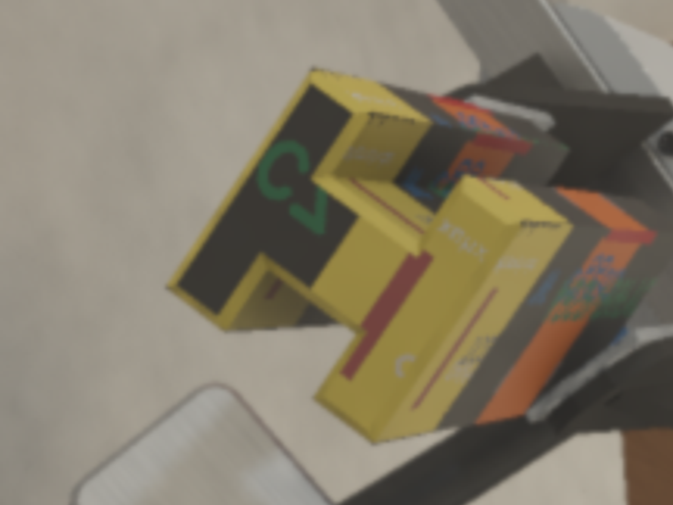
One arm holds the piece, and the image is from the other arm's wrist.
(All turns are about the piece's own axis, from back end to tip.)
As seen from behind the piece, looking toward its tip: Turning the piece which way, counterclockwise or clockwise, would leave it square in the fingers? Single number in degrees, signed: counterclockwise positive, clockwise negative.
19
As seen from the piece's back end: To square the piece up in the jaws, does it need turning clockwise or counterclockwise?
Counterclockwise
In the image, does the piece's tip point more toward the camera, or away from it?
Toward
